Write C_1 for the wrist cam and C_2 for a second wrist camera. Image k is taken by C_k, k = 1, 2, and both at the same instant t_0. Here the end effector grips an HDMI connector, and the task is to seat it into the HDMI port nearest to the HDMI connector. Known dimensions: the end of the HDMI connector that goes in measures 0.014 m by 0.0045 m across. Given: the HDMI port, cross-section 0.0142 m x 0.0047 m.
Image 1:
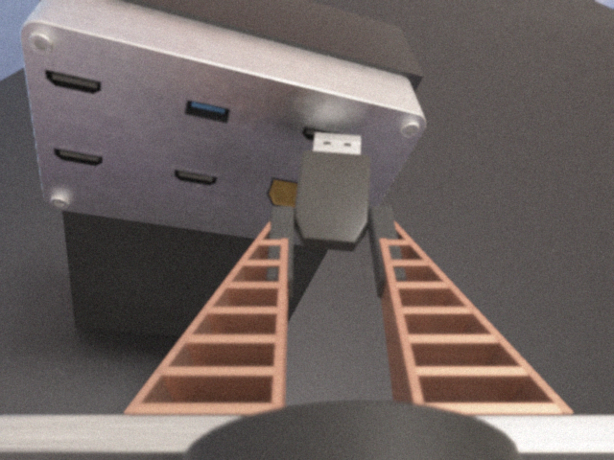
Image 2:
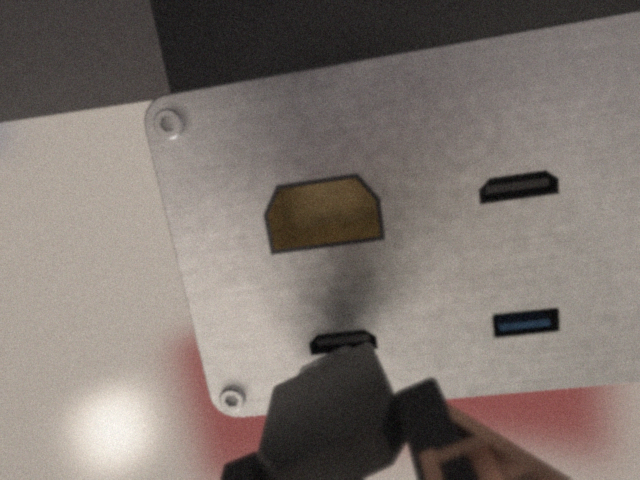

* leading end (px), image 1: x=337, y=138
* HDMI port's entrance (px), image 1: x=323, y=136
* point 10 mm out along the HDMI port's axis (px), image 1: x=326, y=156
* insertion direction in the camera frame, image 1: [-0.07, -0.74, 0.66]
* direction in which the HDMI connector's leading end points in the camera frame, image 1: [0.10, -0.83, 0.54]
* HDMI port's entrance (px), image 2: x=342, y=341
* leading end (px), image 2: x=327, y=365
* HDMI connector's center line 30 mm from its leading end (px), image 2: x=333, y=435
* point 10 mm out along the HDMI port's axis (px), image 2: x=340, y=367
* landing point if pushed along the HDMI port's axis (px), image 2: x=328, y=356
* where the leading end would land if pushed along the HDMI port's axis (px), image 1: x=336, y=131
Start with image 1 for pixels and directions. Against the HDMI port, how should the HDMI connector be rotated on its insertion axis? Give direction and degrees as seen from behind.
Clockwise 17°
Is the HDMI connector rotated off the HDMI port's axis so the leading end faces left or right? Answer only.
right
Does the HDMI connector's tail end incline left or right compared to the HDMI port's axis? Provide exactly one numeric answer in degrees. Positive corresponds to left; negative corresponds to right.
11
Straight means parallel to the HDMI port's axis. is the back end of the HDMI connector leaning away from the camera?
yes
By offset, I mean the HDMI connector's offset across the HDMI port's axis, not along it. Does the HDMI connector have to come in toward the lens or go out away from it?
out
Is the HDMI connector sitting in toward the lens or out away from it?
in
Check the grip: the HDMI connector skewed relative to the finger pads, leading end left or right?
right
